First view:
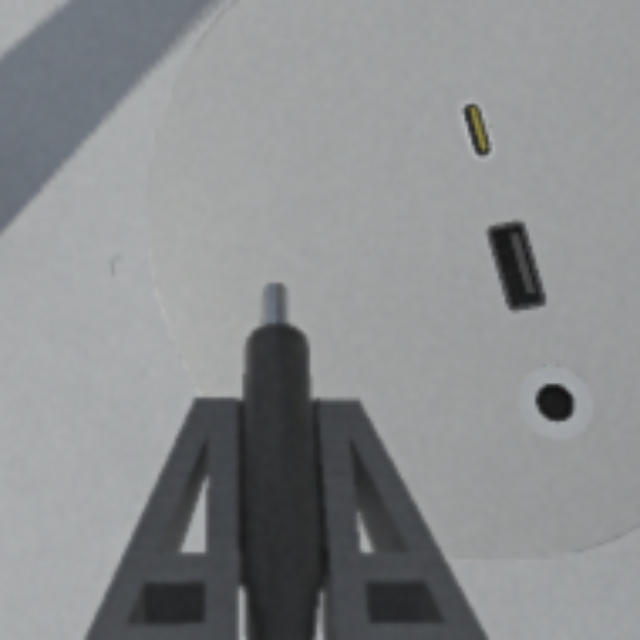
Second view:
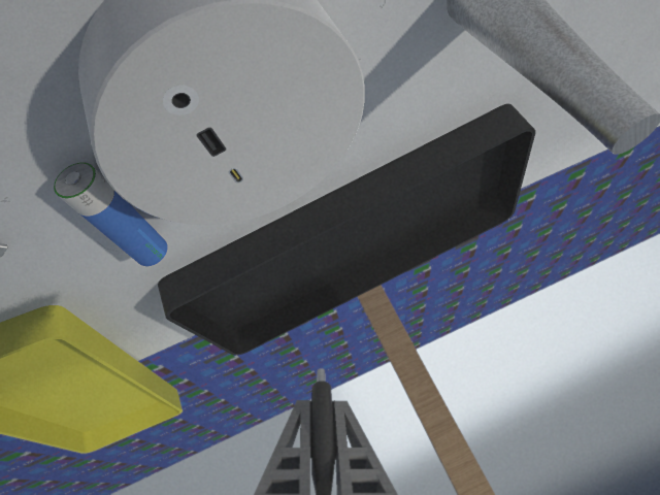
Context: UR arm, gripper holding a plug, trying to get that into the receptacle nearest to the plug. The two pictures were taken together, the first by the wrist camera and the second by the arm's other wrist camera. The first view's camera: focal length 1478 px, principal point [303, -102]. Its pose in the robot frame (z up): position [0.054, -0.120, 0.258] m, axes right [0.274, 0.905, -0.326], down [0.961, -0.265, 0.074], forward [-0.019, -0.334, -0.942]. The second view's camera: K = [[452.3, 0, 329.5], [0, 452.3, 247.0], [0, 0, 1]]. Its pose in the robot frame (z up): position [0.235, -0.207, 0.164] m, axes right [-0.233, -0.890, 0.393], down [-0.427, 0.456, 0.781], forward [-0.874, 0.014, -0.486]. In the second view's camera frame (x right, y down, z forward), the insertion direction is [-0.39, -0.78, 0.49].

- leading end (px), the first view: [273, 310]
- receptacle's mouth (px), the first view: [477, 130]
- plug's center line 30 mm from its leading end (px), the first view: [281, 588]
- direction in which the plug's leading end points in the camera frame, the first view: [-0.04, -0.51, 0.86]
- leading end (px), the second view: [320, 377]
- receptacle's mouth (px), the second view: [236, 175]
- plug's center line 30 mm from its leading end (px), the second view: [323, 462]
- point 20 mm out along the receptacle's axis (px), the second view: [250, 211]
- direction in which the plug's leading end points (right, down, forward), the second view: [-0.04, -0.51, 0.86]
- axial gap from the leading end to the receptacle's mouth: 0.091 m
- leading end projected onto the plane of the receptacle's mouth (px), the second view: [238, 178]
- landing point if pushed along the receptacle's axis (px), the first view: [473, 115]

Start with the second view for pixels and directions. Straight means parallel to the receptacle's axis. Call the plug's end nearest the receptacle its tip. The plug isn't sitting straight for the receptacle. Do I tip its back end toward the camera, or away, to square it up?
Away

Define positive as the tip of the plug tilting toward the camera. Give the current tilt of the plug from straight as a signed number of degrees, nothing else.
-30

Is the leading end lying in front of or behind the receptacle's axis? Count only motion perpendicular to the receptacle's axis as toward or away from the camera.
behind

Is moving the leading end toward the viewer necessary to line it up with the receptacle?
yes

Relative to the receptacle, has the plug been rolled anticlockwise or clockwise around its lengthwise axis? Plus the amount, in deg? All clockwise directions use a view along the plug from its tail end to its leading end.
clockwise, 24°

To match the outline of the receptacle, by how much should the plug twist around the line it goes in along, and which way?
Anticlockwise, 24°.
